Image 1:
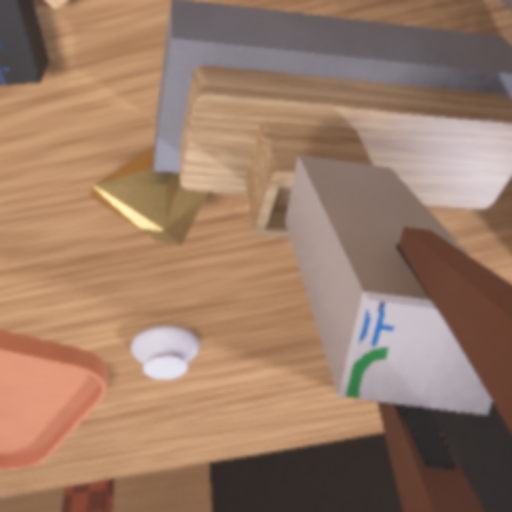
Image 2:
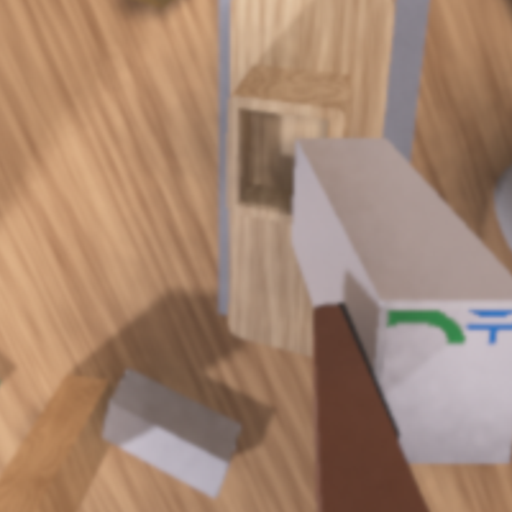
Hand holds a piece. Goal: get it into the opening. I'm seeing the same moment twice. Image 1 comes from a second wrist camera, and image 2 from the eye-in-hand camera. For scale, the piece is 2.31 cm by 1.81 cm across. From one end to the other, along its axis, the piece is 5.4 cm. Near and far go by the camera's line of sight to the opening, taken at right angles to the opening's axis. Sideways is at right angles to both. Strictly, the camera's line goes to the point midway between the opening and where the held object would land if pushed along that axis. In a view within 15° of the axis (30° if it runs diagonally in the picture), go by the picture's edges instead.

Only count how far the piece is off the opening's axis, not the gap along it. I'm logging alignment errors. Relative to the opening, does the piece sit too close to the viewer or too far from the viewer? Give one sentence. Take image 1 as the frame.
It sits too close to the viewer.

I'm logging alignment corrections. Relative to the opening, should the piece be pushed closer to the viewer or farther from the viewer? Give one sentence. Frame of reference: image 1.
It should be pushed farther from the viewer.

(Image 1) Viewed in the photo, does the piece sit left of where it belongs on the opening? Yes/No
No

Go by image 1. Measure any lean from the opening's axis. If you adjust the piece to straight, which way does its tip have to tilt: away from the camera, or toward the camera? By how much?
Toward the camera, 21.1 degrees

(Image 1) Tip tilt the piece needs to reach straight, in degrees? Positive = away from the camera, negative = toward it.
-21.1°
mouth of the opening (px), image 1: x=315, y=208
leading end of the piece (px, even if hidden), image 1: x=336, y=193
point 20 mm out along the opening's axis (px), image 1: x=336, y=272
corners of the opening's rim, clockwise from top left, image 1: x=282, y=181, x=368, y=187, x=346, y=233, x=266, y=229
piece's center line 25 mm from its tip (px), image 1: x=367, y=249
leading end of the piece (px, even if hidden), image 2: x=337, y=189
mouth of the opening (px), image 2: x=281, y=164
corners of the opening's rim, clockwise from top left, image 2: x=241, y=110, x=328, y=121, x=321, y=218, x=240, y=202
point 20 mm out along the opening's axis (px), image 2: x=261, y=214
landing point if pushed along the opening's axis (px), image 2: x=340, y=174
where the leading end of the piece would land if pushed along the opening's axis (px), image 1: x=329, y=175

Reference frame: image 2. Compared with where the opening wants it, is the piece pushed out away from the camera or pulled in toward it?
Pulled in

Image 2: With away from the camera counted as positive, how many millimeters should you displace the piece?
2.6 mm
